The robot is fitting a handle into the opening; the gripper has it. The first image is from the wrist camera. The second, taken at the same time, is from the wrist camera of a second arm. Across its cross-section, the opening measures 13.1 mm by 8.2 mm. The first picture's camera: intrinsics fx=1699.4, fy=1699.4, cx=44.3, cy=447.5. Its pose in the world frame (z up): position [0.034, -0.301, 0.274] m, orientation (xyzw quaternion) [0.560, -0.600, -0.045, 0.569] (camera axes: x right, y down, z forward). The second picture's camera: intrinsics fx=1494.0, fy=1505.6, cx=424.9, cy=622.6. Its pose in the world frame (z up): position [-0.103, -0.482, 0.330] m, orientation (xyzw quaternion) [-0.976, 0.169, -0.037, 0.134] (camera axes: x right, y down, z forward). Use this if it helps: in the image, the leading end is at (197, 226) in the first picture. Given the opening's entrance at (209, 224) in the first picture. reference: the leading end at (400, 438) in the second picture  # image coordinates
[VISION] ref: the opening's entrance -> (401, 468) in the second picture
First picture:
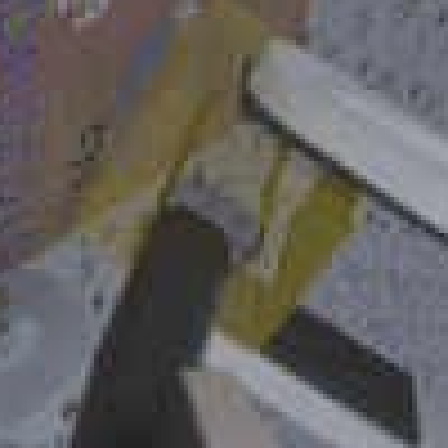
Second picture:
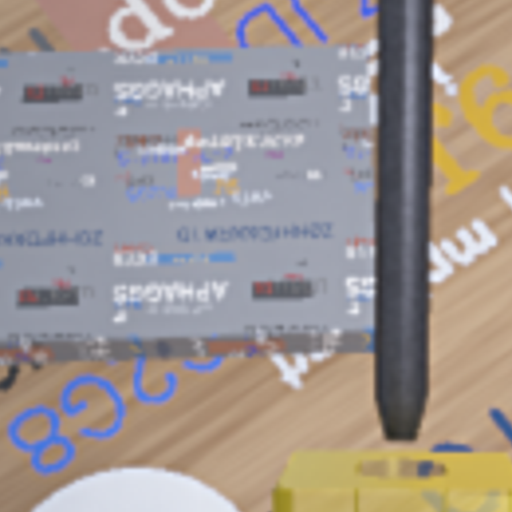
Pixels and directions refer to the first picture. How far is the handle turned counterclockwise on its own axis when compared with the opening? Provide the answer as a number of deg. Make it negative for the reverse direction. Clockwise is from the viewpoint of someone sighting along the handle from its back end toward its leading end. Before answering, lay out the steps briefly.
Across its leading end, its midline runs from (175, 211) to (219, 241)
Matched to the opening, that would run from (175, 211) to (219, 241)
So it's rolled about 0°
So: 0
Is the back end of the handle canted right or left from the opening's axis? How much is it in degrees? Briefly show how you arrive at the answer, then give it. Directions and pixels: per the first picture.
Leading end at (197, 226)
30 mm back along its center line: (158, 334)
If it were straight, that would be at (159, 335)
The difference has a component of 1.1 px left
At about 10.52 px/mm, that's 1.1 / 10.52 = 0.1 mm
Its back end leans asin(0.1 / 30) = 0° that way
So: 0°
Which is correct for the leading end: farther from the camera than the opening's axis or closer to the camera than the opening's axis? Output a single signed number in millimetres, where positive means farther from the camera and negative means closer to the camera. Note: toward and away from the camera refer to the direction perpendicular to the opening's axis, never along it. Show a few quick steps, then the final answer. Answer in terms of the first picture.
The first picture: leading end at (197, 226), opening at (209, 224)
The second picture: leading end at (400, 438), opening at (401, 468)
Let g be the gap along the axis, d the offset away from the first picture's camera, and s the offset to the right in the first picture
s ≈ -1.2 mm
In the first picture it looks 0.6 mm out along the axis: 0.36 g + 0.93 d + 0.01 s = 0.6
In the second picture it looks 2.7 mm out along the axis: 0.99 g - 0.04 d - 0.13 s = 2.7
Solving: g = 2.6 mm, d = -0.3 mm
So: -0.3
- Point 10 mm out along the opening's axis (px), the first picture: (199, 257)
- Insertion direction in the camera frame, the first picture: [0.20, -0.46, 0.87]
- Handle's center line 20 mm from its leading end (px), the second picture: (403, 211)
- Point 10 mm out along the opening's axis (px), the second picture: (402, 356)
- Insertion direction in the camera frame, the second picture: [-0.02, 0.97, 0.23]
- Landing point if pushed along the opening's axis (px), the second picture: (400, 466)
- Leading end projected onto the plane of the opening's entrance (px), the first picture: (200, 218)
